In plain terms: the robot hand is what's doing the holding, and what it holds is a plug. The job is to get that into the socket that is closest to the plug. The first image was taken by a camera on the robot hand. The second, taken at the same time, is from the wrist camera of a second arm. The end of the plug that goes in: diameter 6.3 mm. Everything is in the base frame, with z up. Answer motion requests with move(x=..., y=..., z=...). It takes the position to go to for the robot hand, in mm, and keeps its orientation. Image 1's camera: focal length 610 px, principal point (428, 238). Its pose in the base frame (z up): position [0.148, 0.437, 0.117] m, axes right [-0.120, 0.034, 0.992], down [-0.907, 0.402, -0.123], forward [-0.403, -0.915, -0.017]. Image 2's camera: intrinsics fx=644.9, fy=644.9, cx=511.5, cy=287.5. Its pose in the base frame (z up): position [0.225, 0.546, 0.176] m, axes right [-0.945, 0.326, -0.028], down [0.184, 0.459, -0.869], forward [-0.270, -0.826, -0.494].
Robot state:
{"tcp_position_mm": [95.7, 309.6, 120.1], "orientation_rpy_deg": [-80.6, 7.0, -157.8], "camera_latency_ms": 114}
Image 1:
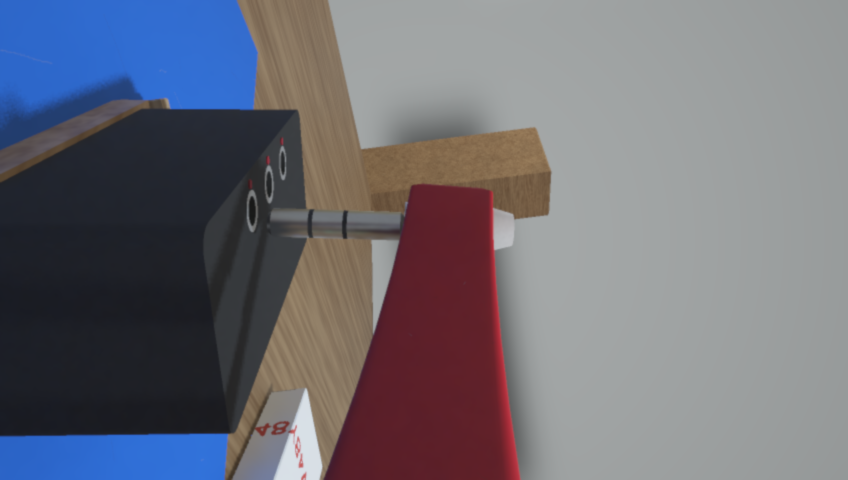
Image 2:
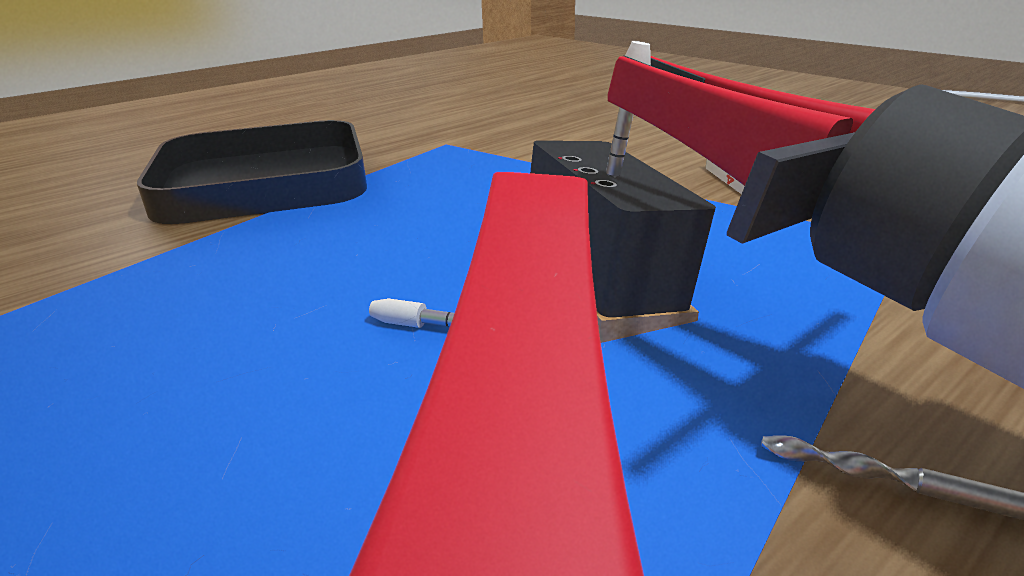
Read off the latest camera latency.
114 ms
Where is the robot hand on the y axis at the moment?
309.6
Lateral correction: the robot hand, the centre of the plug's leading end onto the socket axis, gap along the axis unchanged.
move(x=98.5, y=310.1, z=120.5)
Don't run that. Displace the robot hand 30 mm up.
move(x=95.7, y=309.6, z=150.1)
